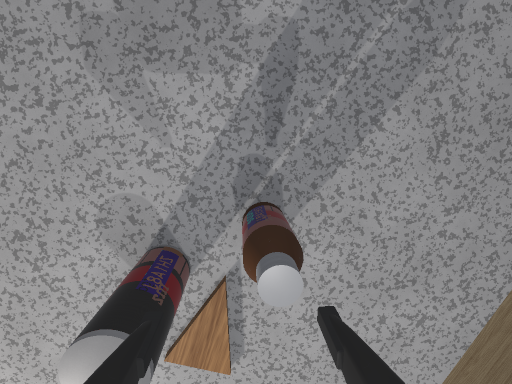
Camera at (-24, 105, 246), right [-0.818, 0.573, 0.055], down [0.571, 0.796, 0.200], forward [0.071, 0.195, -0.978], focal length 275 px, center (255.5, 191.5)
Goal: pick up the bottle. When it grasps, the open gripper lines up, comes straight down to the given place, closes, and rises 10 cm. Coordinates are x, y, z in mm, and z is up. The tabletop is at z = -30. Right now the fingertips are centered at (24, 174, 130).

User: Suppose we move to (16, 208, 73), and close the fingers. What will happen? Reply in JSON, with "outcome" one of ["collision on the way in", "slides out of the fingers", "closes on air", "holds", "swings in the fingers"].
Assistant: {"outcome": "slides out of the fingers"}

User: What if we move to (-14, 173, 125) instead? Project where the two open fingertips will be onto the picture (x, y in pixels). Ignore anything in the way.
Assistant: (230, 266) and (378, 263)

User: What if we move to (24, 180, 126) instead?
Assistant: (175, 321) and (321, 316)

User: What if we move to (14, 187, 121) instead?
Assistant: (201, 315) and (341, 310)

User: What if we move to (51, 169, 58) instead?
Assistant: (158, 268) and (257, 266)

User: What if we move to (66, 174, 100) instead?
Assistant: (122, 322) and (245, 318)

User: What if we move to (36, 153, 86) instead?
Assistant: (147, 257) and (264, 255)

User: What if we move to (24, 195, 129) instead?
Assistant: (193, 347) and (338, 341)

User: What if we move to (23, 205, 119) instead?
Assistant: (209, 345) and (343, 340)
